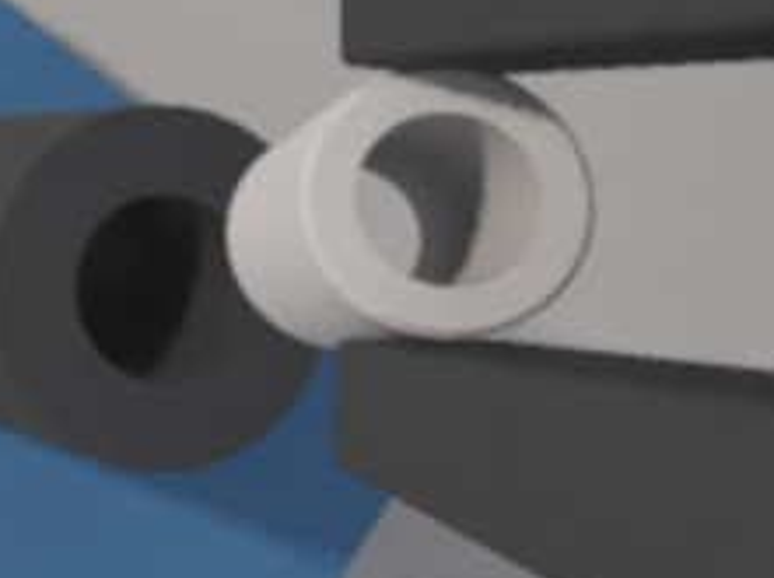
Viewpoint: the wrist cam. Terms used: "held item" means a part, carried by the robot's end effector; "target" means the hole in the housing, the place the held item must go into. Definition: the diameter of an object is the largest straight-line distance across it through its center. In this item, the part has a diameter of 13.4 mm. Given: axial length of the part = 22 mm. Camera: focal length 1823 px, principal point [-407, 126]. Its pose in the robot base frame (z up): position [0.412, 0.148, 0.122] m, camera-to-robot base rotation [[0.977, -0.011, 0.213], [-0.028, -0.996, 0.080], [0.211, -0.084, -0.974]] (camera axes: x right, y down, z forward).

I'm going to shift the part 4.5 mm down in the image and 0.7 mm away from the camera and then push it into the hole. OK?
No. Tilt the part's tail end 5° down in the image and 21° away from the camera, pivoting on its tip. Then make that move, and guide it straight in.
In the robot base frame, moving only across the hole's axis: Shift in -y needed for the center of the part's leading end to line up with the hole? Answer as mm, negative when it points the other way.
4.5
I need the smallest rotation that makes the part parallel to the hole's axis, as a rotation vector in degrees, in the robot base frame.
[7, 20, 1]
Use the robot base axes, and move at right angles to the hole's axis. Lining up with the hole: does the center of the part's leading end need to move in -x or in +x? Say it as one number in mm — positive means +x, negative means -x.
0.2
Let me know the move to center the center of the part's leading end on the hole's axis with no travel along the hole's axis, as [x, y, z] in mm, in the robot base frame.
[0.2, -4.5, -0.3]
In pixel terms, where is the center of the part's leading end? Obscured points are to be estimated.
[344, 237]
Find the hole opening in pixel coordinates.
[164, 288]
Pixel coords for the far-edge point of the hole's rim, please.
[251, 296]
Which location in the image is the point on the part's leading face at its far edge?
[463, 244]
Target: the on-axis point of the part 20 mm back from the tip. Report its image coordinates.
[433, 204]
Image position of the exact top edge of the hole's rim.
[171, 194]
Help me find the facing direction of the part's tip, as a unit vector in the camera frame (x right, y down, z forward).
[0.18, 0.14, 0.97]
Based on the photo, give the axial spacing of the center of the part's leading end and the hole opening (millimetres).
23.3 mm
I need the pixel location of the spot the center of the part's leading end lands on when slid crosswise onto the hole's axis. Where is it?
[349, 312]
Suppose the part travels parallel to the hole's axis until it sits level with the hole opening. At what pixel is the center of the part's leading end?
[159, 225]
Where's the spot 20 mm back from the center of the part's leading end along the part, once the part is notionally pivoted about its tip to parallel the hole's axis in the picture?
[578, 251]
